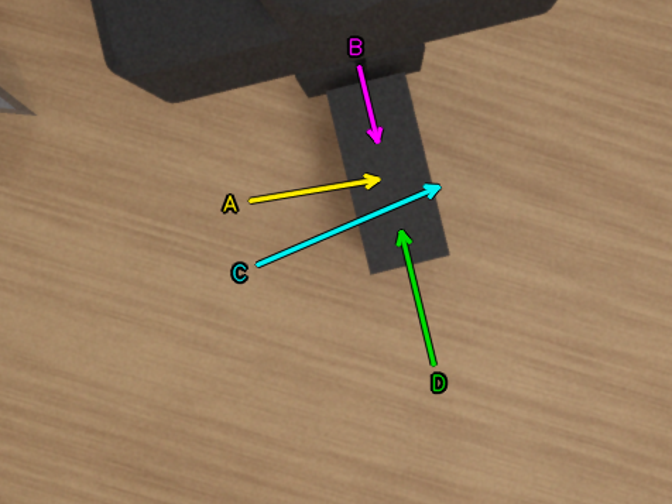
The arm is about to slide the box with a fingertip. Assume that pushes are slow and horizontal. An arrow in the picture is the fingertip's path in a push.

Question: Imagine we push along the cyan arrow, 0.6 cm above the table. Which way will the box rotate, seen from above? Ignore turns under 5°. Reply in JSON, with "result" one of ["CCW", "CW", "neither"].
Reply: {"result": "CCW"}
